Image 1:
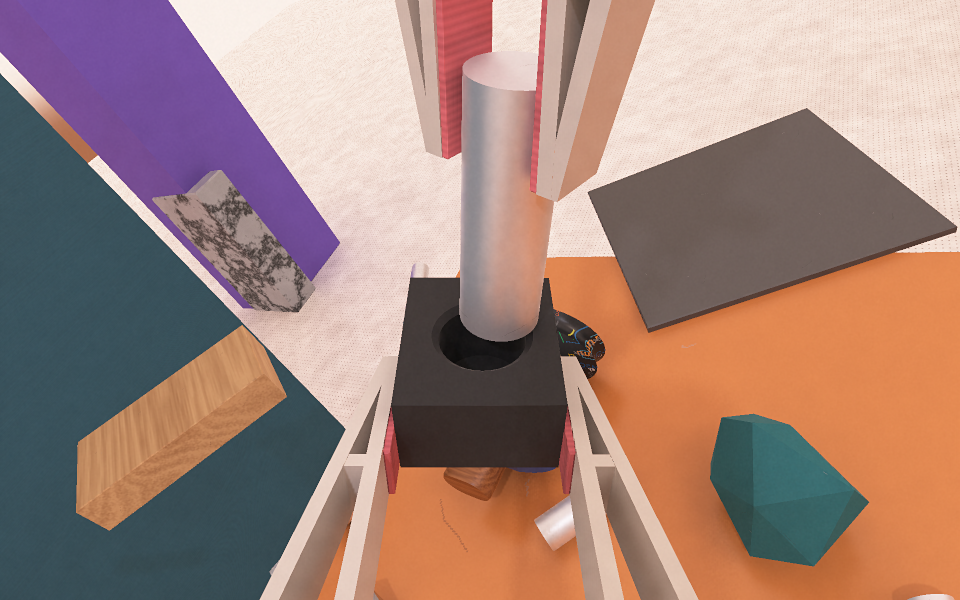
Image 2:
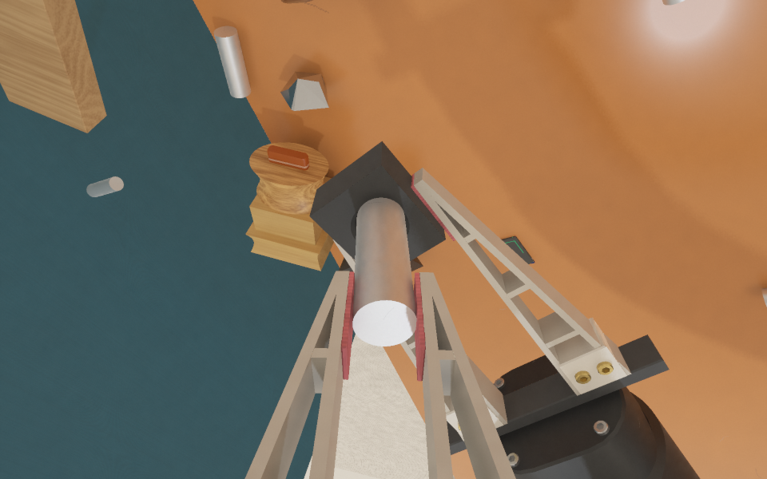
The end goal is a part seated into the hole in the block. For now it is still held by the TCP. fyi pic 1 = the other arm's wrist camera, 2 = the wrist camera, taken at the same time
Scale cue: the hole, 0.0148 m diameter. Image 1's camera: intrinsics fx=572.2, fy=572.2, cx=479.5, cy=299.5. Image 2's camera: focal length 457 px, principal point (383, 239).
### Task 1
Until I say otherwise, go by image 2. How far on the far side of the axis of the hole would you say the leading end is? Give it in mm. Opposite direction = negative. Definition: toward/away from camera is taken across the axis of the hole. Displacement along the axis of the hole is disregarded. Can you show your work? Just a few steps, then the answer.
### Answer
Image 2: leading end at (380, 218), hole at (380, 227)
Image 1: leading end at (499, 313), hole at (482, 333)
Let g be the gap along the axis, d the offset away from image 2's camera, and s the offset to the right in image 2
s ≈ 0.1 mm
In image 2 it looks -2.5 mm out along the axis: 0.55 g + 0.83 d = -2.5
In image 1 it looks 3.5 mm out along the axis: 0.72 g - 0.53 d - 0.44 s = 3.5
Solving: g = 1.8 mm, d = -4.2 mm
Answer: -4.2
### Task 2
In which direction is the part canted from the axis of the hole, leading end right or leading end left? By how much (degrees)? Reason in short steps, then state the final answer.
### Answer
Leading end at (380, 218)
30 mm back along its center line: (383, 289)
If it were straight, that would be at (378, 289)
The difference has a component of 5.0 px right
At about 4.39 px/mm, that's 5.0 / 4.39 = 1.1 mm
Its back end leans asin(1.1 / 30) = 2° that way, so its leading end points left
Answer: 2 degrees left
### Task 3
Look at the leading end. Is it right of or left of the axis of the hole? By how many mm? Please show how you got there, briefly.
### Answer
Leading end at (380, 218), hole at (380, 227)
Gap along the axis ≈ 1.8 mm
Pushed straight in, it lands at (380, 215)
Its miss has a component of 0.5 px right
Scale that way ≈ 3.48 px/mm
Offset = 0.5 / 3.48 = 0.1 mm
Answer: 0.1 mm right
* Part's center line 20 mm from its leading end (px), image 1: (506, 214)
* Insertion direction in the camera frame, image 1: [0.00, 0.76, 0.65]
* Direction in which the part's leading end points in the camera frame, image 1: [-0.03, 0.75, 0.66]
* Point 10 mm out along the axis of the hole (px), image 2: (379, 247)
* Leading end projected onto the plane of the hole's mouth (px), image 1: (498, 321)
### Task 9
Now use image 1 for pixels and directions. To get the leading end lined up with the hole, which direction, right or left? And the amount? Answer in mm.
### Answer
2.8 mm left
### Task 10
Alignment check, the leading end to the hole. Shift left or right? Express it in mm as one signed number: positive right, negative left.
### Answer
-2.8
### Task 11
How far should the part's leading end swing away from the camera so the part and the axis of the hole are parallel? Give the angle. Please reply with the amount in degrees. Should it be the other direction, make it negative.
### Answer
-1
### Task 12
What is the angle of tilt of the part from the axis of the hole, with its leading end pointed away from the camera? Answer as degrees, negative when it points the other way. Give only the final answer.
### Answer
1
